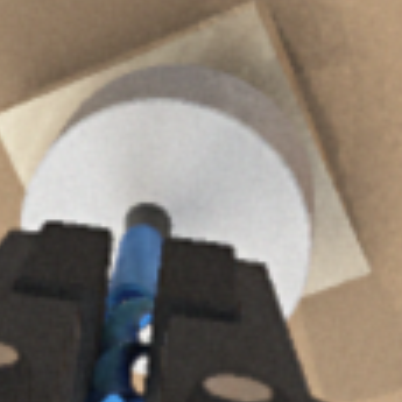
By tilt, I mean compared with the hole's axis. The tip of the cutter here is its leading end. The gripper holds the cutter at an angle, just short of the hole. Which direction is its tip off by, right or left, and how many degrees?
Left, 3 degrees

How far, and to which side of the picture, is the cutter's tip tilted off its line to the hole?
3° to the left

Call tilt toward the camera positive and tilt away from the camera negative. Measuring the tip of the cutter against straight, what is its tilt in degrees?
-7°

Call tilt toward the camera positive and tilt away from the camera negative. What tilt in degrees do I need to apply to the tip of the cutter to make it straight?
+7°
